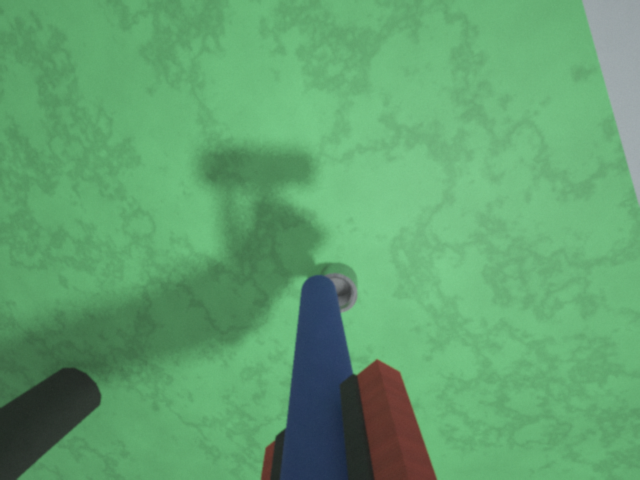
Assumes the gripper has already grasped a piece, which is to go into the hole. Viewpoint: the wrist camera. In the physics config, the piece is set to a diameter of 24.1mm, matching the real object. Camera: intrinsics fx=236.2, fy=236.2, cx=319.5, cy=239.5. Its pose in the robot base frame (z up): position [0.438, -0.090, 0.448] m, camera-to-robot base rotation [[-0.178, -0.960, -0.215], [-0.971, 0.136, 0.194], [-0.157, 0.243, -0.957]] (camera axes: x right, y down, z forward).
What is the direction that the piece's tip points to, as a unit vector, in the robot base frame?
[0.04, 0.18, -0.98]
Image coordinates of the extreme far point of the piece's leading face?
x=314, y=306
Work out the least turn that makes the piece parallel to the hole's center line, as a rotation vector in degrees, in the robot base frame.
[-10, 2, 0]
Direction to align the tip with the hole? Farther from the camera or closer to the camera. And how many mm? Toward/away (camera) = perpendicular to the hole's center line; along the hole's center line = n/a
Farther, 12.5 mm
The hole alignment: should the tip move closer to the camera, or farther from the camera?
Farther
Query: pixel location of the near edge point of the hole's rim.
x=339, y=279
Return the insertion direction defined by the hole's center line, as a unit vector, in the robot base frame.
[0.00, 0.00, -1.00]
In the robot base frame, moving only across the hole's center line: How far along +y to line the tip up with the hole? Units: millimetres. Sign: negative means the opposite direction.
-6.4
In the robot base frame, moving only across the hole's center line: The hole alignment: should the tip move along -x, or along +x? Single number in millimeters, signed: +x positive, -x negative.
-16.6
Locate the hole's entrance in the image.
x=335, y=293
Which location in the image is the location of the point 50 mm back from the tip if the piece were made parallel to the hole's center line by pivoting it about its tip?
x=301, y=337
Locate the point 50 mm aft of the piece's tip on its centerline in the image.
x=320, y=338
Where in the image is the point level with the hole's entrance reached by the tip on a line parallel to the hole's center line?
x=324, y=275
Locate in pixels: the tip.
x=318, y=291
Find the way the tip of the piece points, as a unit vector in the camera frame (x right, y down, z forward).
[-0.03, -0.25, 0.97]
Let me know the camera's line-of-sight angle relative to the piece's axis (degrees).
26.7°
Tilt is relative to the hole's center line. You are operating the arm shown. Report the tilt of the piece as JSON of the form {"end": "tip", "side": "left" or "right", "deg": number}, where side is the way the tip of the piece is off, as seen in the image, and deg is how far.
{"end": "tip", "side": "left", "deg": 10.4}
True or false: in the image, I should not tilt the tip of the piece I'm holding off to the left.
True
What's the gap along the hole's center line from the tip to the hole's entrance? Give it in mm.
28.0 mm
